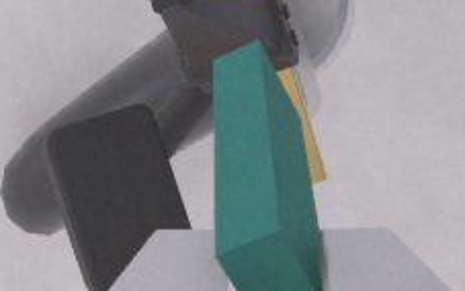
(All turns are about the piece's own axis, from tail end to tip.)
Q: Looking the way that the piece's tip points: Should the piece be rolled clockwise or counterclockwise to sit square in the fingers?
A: Clockwise

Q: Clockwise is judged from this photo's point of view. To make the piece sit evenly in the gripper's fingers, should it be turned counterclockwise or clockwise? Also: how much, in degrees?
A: 27° clockwise

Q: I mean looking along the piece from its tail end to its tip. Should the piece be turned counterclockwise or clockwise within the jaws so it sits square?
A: Clockwise
